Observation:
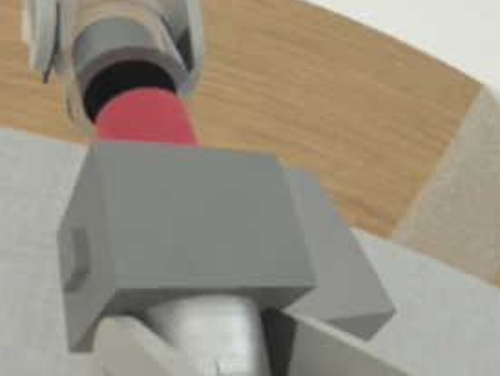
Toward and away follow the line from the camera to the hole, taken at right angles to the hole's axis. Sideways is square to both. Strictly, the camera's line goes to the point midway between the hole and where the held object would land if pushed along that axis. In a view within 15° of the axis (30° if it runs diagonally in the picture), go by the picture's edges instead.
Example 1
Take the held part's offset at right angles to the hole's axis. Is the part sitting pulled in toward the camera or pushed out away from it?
Pulled in toward the camera, 2.5 mm.

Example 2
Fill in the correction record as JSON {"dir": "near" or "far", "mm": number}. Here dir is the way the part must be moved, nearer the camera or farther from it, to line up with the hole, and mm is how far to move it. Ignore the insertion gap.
{"dir": "far", "mm": 2.5}

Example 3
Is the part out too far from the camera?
No

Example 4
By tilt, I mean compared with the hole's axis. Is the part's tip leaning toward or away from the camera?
It's leaning toward the camera.

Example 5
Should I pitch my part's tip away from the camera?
Yes.

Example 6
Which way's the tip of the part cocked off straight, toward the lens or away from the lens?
Toward

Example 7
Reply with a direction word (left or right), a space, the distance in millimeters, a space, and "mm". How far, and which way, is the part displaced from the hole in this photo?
right 1.1 mm

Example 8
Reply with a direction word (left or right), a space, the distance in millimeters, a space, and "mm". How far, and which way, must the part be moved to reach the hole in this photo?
left 1.1 mm

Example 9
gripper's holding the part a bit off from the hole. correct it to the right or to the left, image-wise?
to the left
